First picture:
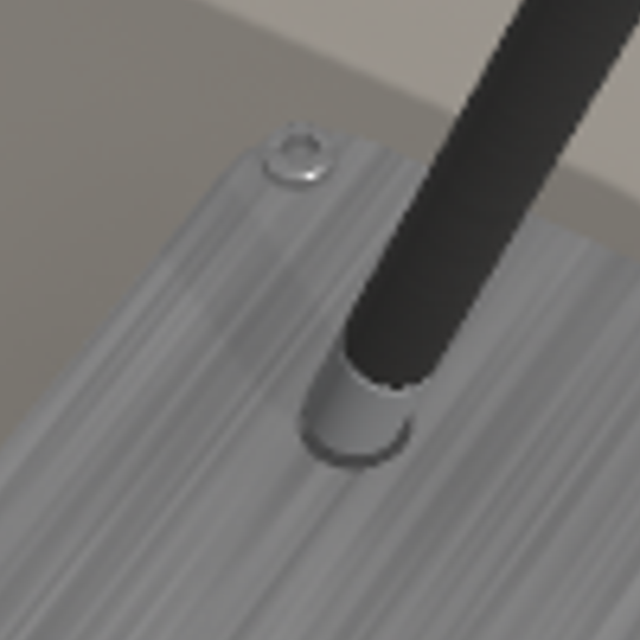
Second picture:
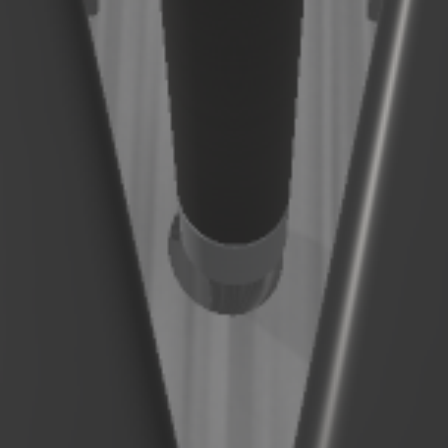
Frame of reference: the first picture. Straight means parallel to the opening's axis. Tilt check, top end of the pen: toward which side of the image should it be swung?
Left
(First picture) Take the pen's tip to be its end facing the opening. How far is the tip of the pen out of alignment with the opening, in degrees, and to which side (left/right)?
14 degrees, left
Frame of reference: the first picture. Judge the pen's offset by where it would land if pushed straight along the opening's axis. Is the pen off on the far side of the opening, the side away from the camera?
No
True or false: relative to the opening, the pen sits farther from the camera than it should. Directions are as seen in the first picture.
False
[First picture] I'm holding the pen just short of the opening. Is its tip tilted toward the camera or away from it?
Away from the camera.
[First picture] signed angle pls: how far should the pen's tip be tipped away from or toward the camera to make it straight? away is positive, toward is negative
-11°
